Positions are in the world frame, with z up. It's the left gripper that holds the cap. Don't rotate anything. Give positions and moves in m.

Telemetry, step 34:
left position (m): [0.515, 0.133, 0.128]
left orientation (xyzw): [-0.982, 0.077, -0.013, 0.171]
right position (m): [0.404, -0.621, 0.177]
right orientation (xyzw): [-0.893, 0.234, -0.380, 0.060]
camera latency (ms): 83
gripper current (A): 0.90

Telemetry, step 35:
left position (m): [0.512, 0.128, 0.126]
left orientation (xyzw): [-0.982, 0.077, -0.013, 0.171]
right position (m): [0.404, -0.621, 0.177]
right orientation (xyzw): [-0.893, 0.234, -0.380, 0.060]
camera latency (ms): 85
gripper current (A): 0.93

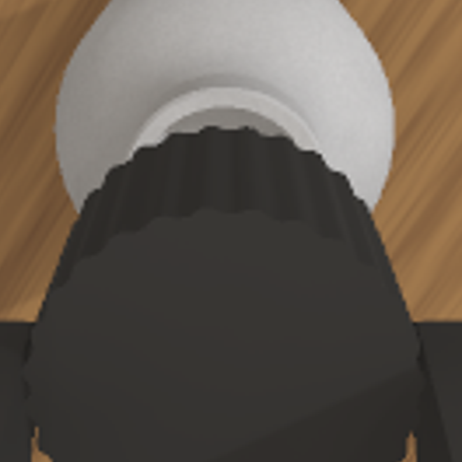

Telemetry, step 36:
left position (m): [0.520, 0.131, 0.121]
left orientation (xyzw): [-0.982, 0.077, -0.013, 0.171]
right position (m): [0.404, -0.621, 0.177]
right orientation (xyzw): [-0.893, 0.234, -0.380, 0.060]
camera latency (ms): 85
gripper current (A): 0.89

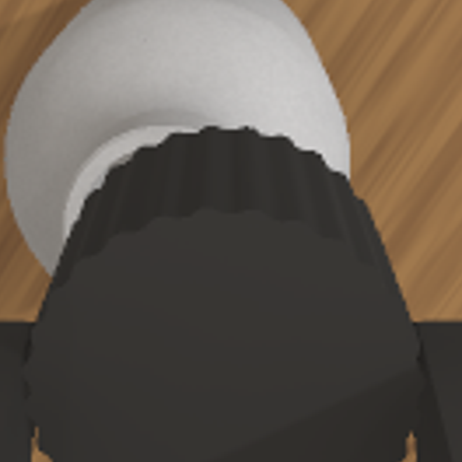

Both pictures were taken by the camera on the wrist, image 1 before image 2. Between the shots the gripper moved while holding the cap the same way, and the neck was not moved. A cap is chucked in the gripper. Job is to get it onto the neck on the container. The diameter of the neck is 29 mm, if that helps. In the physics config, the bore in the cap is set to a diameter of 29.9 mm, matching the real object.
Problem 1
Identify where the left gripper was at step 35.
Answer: [0.512, 0.128, 0.126]
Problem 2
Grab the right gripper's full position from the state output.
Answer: [0.404, -0.621, 0.177]
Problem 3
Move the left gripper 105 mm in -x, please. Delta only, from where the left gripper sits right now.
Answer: [-0.105, 0.000, 0.000]
